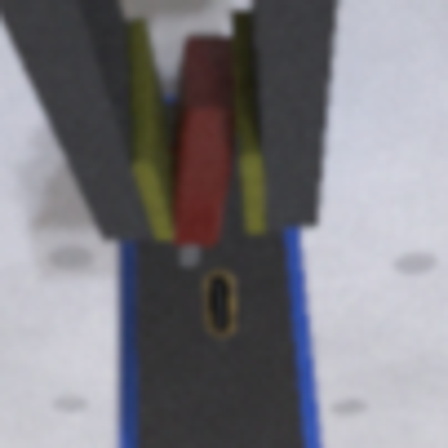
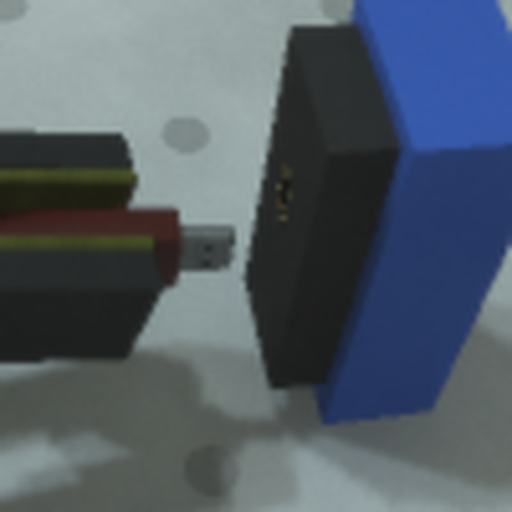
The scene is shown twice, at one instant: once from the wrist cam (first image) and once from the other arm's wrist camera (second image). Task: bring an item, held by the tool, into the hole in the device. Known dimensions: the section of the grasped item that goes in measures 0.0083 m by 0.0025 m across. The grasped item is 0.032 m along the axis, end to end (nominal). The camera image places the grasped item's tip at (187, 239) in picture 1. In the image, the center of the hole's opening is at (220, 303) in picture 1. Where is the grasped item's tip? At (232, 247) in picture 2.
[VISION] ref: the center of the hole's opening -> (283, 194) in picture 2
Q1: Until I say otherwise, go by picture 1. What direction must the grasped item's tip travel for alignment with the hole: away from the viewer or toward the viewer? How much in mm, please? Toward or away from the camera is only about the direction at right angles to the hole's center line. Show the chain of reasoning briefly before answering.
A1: Picture 1: tip at (187, 239), hole at (220, 303)
Picture 2: tip at (232, 247), hole at (283, 194)
Let g be the gap along the axis, d the offset away from picture 1's camera, and s the offset to the right in picture 1
s ≈ -3.8 mm
In picture 1 it looks 7.9 mm out along the axis: 0.49 g + 0.87 d + 0.02 s = 7.9
In picture 2 it looks 7.3 mm out along the axis: 0.97 g + 0.19 d + 0.13 s = 7.3
Solving: g = 7.0 mm, d = 5.2 mm
So: Toward, 5.2 mm
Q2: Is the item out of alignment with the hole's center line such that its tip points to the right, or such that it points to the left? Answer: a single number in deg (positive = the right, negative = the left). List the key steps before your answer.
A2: Tip at (187, 239)
30 mm back along its center line: (208, 84)
If it were straight, that would be at (180, 84)
The difference has a component of 28.1 px to the right
At about 9.69 px/mm, that's 28.1 / 9.69 = 2.9 mm
Its tail end leans asin(2.9 / 30) = 6° that way, so its tip points to the left
So: -6
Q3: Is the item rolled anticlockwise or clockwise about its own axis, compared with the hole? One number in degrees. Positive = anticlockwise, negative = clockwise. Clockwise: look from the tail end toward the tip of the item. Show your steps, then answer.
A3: Across its tip, its midline runs from (177, 238) to (197, 239)
Matched to the hole, that would run from (177, 238) to (197, 239)
So it's rolled about 0°
So: 0
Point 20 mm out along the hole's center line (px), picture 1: (219, 216)
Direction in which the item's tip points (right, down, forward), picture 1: [-0.04, 0.55, 0.83]
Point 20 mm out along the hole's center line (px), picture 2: (129, 209)
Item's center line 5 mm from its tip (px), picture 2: (193, 248)
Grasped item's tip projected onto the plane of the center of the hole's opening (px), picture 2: (284, 242)
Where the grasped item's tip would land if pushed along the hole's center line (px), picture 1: (189, 267)
